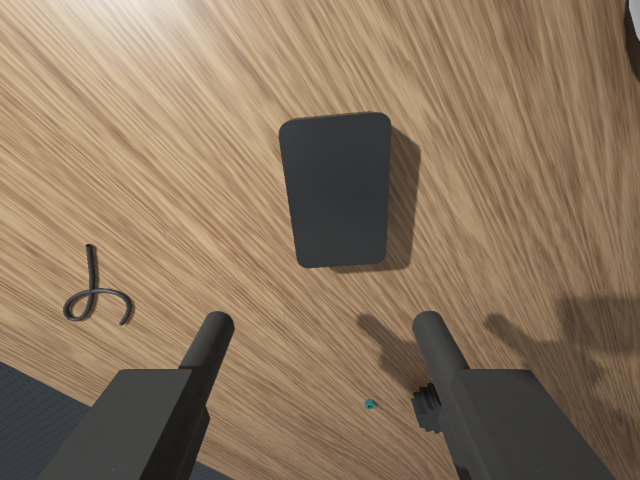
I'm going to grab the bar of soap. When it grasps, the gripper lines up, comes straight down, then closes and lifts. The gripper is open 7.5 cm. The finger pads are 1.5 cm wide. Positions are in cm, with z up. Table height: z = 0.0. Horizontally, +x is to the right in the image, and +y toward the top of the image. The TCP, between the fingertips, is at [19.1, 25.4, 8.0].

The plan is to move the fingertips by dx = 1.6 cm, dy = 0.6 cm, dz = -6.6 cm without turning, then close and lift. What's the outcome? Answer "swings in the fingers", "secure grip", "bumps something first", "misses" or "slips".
secure grip
